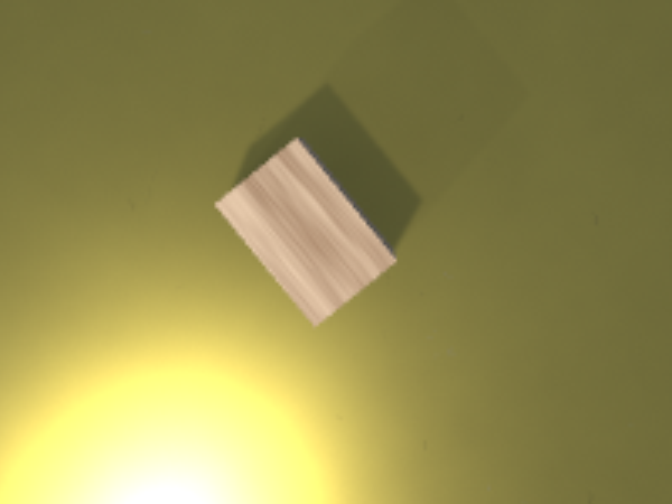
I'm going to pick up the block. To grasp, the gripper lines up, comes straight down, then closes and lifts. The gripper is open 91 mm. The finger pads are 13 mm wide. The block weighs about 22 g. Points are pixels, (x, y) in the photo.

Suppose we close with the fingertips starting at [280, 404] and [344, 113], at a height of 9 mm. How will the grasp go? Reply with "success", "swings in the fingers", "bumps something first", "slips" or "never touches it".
success
